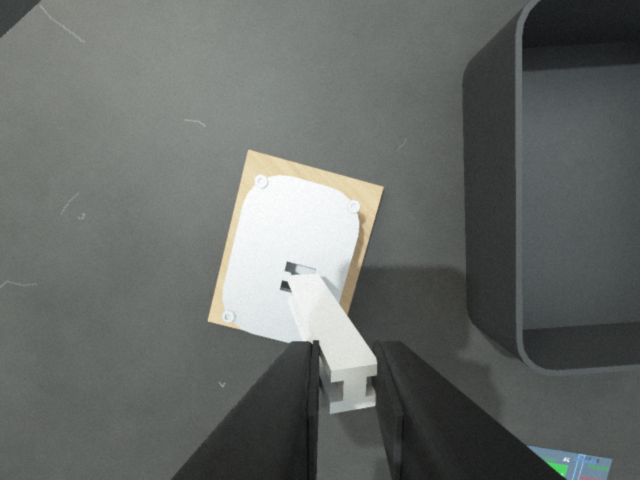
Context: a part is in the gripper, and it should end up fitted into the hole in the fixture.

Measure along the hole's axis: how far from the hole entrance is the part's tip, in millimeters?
Can't tell exactly from nearly end-on: roughly 0 to 17 mm. A look from the side would help.
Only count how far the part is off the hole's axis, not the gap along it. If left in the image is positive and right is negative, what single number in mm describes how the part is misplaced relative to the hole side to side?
-3.3 mm
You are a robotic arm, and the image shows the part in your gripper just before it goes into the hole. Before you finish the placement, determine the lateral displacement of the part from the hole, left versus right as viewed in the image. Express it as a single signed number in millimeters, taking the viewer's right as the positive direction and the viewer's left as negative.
+3.3 mm
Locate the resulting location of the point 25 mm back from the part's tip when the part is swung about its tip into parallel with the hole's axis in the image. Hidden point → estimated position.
x=299, y=305
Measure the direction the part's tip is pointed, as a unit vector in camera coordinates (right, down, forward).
[-0.26, -0.27, 0.93]
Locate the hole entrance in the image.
x=297, y=279
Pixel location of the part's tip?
x=303, y=288
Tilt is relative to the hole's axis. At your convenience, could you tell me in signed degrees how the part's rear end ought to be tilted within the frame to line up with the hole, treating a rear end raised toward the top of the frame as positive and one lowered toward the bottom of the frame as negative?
+10°
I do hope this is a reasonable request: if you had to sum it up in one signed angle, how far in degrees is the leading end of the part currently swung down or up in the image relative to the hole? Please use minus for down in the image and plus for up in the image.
+10°
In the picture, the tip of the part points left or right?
left
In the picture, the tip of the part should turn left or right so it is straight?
right
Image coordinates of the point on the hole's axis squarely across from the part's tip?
x=295, y=286
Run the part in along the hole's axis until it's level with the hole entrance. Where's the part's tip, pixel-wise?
x=304, y=281
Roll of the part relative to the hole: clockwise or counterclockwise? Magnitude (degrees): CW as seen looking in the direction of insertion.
15° counterclockwise
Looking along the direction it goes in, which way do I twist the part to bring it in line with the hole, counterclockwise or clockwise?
Twist it 15° clockwise.
